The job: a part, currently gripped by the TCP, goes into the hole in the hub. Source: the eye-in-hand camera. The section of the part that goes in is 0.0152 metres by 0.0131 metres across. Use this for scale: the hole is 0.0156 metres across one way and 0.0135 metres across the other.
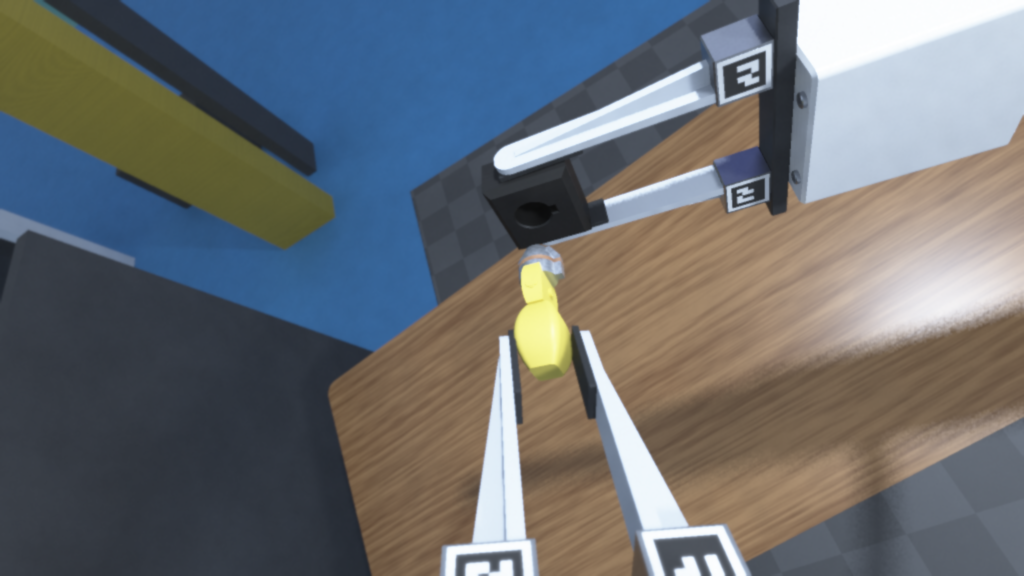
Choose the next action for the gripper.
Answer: It's lined up and straight, so slide it straight in.
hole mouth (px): (533, 215)
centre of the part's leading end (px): (536, 251)
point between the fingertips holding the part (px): (543, 342)
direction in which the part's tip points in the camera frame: [-0.04, -0.82, 0.56]
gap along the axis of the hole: 17.0 mm
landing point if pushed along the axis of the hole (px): (533, 215)
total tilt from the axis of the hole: 0°
